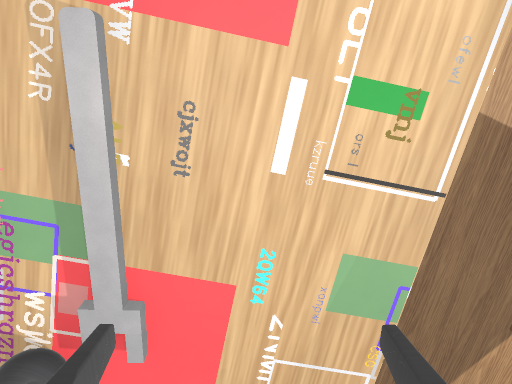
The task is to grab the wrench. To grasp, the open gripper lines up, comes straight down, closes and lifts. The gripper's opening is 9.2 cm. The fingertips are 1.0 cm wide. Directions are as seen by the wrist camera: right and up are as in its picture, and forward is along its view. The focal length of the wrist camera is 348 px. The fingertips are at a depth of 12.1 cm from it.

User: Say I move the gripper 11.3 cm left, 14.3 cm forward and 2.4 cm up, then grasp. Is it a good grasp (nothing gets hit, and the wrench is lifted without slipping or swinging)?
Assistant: Yes
